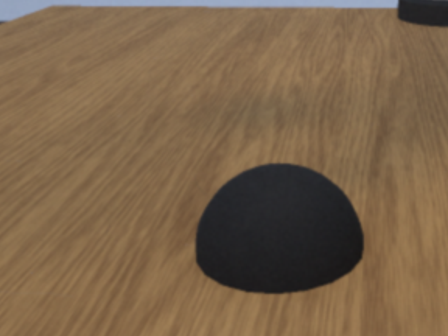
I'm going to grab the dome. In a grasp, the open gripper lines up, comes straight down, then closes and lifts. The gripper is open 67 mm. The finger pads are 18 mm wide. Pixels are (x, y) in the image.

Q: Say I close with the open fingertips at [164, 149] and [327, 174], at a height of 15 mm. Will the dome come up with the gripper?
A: No.
